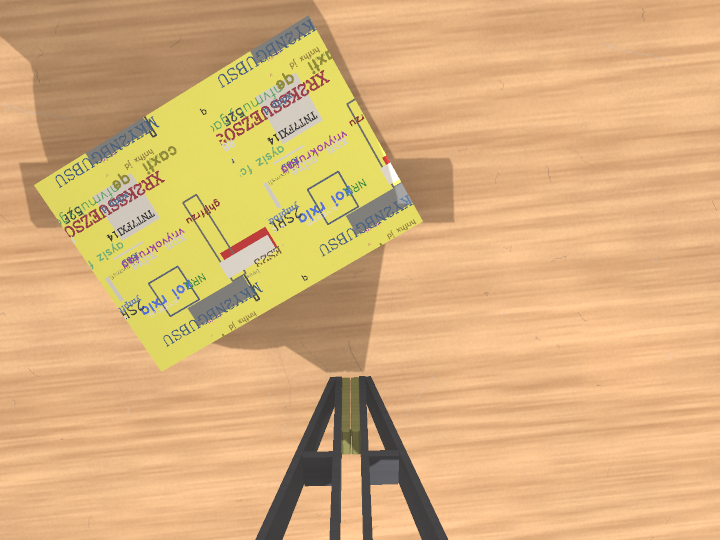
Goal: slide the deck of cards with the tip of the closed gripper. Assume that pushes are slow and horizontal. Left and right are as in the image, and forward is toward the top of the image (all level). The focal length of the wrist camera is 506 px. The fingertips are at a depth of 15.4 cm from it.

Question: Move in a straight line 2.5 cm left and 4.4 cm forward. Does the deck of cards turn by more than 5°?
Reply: No.

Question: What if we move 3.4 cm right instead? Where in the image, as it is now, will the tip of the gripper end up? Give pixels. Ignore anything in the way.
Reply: (463, 387)
